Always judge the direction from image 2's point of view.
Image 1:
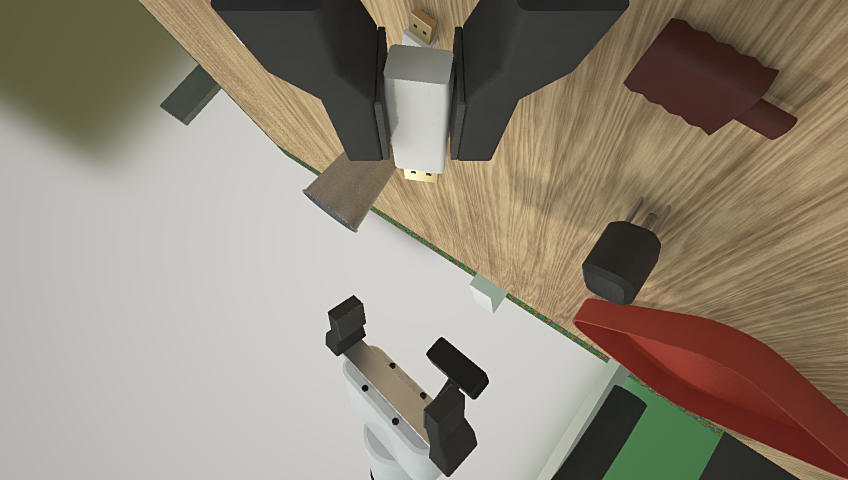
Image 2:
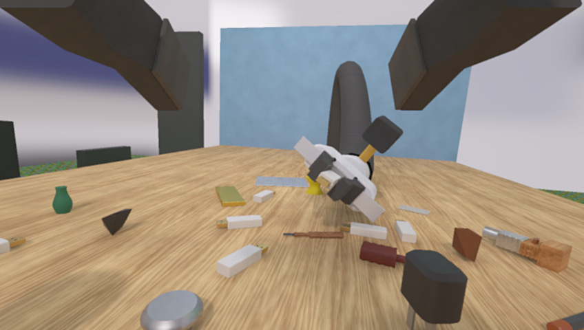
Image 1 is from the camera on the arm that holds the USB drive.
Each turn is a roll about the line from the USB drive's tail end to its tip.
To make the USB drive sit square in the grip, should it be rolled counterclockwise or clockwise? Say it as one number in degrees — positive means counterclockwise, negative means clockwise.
-9
